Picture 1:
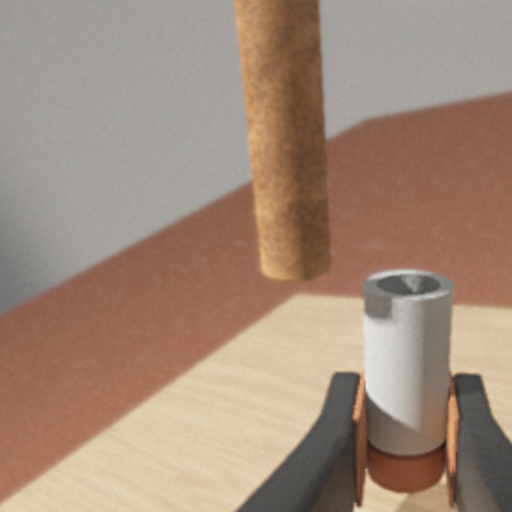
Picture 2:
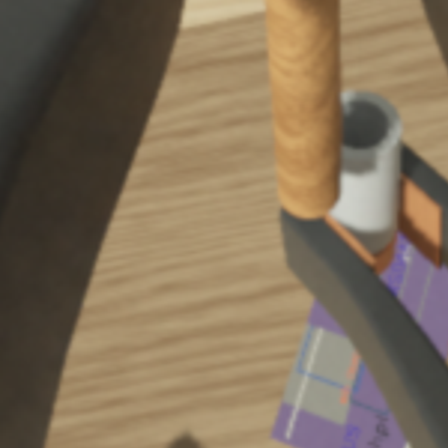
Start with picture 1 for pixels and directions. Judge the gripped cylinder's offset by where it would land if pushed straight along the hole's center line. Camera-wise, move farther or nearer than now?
Farther
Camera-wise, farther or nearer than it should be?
Nearer
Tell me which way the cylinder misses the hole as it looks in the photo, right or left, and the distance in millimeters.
Left, 16 millimeters
